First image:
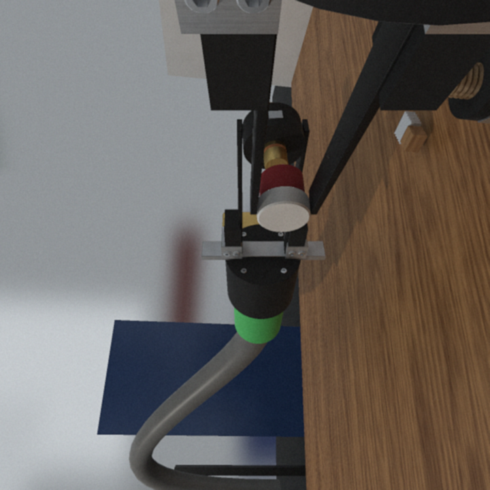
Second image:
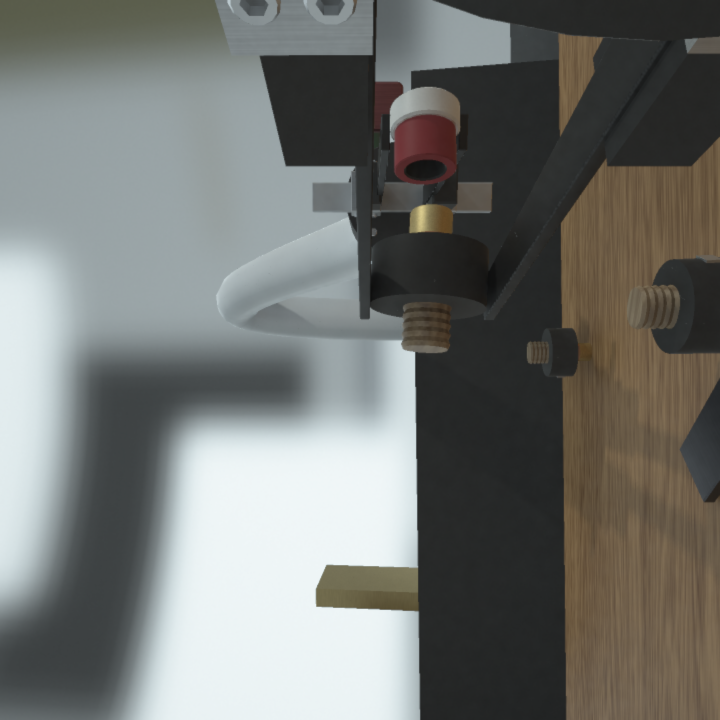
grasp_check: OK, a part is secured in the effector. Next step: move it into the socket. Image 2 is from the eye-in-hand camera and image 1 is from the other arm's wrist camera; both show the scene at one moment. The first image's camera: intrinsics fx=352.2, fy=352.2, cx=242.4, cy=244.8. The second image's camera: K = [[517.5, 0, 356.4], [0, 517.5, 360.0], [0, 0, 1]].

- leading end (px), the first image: (276, 166)
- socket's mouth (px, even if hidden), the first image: (281, 178)
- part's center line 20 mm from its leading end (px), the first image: (273, 140)
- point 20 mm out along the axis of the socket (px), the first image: (279, 149)
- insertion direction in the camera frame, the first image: [0.00, 0.87, -0.50]
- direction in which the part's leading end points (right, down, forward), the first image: [0.05, 0.88, -0.48]
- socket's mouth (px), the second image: (425, 170)
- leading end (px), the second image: (431, 212)
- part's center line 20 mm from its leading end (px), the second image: (428, 273)
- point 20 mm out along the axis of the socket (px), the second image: (425, 224)
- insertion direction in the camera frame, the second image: [0.01, -0.99, 0.14]
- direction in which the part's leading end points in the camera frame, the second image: [0.06, -0.99, 0.11]
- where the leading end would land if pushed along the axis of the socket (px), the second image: (430, 146)
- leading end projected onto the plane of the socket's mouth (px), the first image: (278, 197)
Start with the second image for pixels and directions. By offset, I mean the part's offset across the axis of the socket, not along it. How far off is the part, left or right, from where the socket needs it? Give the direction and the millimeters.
2.0 mm right
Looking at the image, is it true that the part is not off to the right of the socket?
No
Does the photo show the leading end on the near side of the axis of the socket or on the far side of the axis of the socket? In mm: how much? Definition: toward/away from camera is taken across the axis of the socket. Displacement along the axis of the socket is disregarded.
15.5 mm to the near side
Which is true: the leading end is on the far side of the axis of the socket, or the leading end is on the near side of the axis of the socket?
near side
